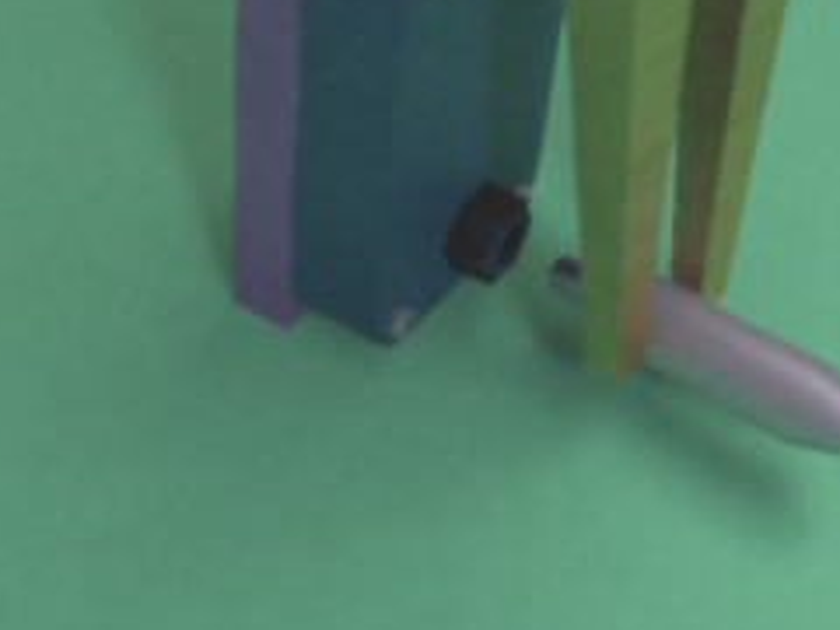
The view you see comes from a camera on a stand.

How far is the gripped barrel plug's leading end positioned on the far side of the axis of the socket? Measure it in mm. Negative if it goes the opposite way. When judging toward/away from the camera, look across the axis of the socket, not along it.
0.7
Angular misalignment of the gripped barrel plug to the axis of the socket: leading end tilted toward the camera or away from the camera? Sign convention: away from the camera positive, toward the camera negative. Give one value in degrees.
11
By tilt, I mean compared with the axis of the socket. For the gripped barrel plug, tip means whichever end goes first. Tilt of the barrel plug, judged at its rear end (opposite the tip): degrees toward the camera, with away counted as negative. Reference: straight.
11°
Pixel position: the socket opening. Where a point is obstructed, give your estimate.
[509, 244]
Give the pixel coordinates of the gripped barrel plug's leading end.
[558, 269]
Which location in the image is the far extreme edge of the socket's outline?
[515, 247]
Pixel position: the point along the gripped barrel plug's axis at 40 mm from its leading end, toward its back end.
[808, 403]
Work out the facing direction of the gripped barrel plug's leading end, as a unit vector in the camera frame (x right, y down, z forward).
[-0.69, -0.49, 0.54]
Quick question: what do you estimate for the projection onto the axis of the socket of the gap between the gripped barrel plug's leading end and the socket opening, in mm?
7.5 mm
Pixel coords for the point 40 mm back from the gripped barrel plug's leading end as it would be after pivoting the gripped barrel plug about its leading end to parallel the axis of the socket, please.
[827, 404]
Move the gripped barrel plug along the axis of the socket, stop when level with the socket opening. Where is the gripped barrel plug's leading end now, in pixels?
[510, 245]
